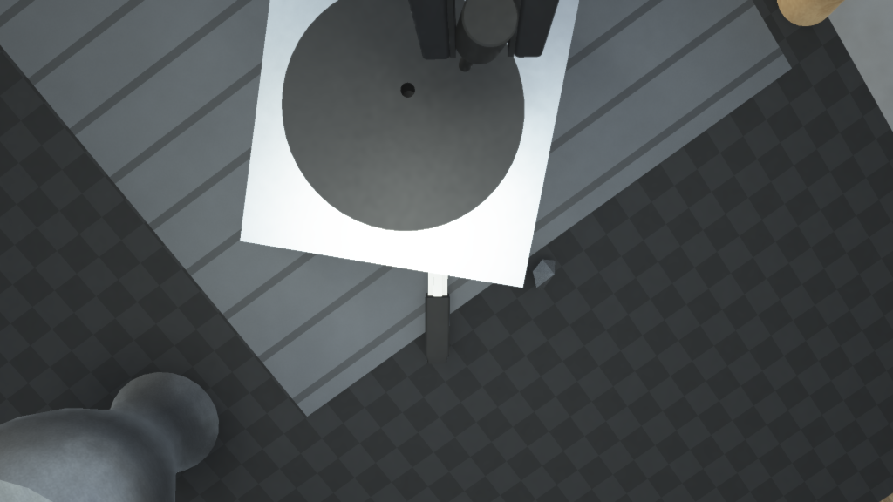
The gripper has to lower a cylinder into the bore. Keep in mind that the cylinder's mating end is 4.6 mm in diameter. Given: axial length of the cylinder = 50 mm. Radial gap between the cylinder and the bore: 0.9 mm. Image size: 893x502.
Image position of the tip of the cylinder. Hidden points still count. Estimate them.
[464, 65]
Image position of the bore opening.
[407, 90]
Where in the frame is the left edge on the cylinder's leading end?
[459, 65]
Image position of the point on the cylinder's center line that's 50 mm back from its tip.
[490, 16]
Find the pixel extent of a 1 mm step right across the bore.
2.3
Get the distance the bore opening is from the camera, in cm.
21.7 cm
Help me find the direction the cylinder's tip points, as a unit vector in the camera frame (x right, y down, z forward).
[-0.09, -0.15, 0.98]
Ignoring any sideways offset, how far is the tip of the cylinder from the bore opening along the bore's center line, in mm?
Hard to tell from nearly end-on: probably 24 to 47 mm. A look from the side would settle it.
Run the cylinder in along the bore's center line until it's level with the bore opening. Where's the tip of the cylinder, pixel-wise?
[457, 90]
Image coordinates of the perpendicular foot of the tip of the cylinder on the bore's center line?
[403, 64]
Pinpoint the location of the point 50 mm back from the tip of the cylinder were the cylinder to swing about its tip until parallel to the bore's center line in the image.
[481, 9]
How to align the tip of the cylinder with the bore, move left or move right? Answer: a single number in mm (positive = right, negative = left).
-22
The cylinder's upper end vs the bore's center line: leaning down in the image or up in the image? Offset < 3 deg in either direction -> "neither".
neither
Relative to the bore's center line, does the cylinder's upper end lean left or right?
Right
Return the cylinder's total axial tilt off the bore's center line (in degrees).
3 deg
